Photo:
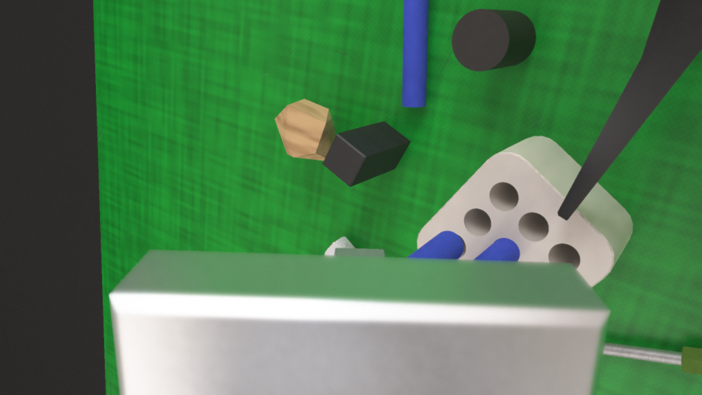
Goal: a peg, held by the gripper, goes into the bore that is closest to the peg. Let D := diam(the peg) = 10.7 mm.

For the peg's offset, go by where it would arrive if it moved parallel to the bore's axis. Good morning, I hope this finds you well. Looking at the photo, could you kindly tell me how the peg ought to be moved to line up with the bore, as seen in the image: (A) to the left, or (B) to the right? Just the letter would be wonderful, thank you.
A
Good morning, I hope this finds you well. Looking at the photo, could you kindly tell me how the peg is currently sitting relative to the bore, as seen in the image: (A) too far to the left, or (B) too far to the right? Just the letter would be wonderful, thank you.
B
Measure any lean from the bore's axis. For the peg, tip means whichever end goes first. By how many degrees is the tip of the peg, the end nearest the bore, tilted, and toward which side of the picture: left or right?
3° to the left
